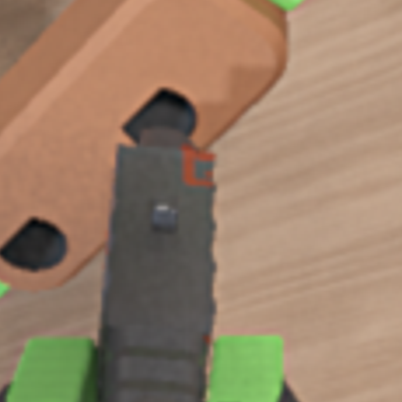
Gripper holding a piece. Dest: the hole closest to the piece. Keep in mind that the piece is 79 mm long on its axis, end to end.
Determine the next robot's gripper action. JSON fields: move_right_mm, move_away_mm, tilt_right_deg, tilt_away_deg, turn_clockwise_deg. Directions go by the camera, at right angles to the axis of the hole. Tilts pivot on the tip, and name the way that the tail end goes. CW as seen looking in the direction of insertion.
{"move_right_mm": -0.7, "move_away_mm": -2.3, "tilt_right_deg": -1, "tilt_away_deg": 2, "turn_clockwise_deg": 32}

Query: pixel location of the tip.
[160, 157]

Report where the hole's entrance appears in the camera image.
[158, 118]

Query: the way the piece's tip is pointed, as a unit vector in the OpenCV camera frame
[-0.06, -0.60, 0.80]

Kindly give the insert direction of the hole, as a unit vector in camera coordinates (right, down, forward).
[-0.04, -0.62, 0.78]

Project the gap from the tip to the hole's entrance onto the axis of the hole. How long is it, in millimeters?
4.6 mm

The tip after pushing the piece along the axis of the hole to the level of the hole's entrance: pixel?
[162, 134]

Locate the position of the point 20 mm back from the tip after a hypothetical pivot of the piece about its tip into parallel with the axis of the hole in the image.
[152, 268]

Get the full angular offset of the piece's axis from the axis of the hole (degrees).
2
